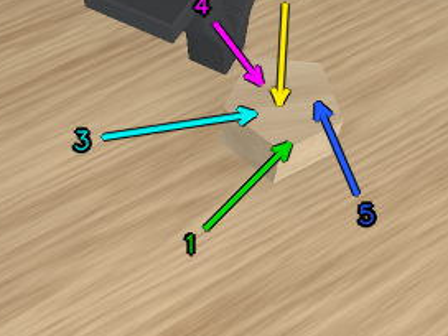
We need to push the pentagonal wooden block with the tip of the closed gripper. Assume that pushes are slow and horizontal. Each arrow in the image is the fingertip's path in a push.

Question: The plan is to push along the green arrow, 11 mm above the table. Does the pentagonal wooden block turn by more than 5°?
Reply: Yes
